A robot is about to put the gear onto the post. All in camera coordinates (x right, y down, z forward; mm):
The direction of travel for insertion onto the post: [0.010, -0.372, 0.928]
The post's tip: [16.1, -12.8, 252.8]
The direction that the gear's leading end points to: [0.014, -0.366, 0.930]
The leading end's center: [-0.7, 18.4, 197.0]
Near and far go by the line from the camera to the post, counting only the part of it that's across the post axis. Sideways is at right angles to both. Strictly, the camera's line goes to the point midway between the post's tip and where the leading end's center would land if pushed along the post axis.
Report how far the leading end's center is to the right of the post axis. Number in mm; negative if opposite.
-16.6
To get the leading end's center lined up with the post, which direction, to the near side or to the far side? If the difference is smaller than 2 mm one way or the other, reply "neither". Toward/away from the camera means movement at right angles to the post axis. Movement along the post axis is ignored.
near side
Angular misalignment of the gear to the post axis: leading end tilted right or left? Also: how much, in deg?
0 degrees
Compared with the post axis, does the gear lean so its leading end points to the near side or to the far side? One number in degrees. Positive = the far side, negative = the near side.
0
